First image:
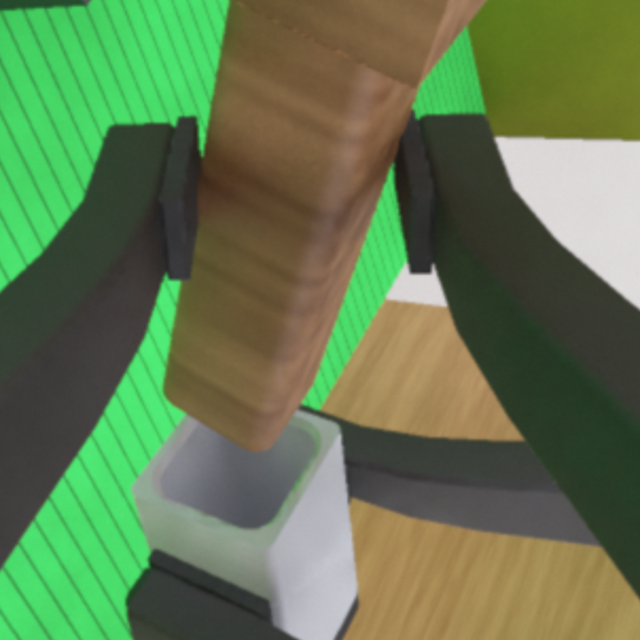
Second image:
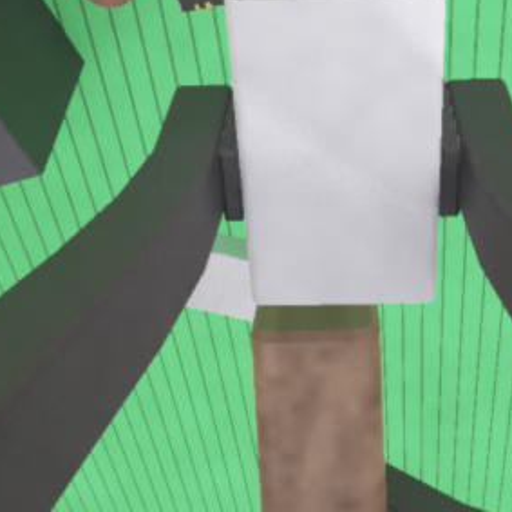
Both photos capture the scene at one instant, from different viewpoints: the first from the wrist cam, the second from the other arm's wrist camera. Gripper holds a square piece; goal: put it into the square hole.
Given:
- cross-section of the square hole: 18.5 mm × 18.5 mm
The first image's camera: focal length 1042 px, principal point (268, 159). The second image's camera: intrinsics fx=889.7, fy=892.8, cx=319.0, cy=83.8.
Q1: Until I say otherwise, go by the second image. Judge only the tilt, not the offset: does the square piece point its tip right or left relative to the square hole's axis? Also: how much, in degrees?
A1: 0 degrees

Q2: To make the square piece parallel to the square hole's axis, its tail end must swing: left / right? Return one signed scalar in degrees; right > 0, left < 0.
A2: 0
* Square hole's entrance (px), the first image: (237, 458)
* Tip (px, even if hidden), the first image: (239, 385)
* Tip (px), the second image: (316, 306)
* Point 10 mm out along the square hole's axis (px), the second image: (345, 303)
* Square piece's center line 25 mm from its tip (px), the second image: (323, 470)
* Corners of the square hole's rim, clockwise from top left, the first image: (215, 394), (323, 432), (262, 533), (148, 486)

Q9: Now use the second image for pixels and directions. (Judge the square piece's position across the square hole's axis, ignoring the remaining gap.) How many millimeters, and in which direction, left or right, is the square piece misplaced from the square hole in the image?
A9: 4.1 mm, left

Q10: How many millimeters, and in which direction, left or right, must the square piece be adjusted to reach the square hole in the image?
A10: 4.1 mm, right
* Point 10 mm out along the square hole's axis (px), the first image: (227, 411)

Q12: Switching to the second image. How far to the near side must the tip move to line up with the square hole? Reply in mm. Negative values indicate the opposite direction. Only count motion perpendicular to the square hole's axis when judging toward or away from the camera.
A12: 0.6

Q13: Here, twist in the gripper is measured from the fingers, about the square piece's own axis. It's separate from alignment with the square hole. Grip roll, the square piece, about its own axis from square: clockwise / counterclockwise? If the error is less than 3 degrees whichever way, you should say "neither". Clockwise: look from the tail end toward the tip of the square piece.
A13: Clockwise
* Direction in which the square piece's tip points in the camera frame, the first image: [-0.17, 0.70, 0.69]

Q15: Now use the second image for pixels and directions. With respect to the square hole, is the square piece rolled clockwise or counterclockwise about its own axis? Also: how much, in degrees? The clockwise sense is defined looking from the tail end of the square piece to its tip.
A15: Clockwise, 1 degree
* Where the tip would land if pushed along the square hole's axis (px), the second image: (312, 244)
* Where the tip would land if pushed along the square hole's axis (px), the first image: (248, 436)
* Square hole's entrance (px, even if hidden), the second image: (343, 245)
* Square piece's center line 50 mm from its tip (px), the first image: (307, 128)

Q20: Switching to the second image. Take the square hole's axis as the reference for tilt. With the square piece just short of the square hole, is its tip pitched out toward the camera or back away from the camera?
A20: Back away from the camera

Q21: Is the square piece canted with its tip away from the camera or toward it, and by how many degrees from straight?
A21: Tip away from the camera, 19°
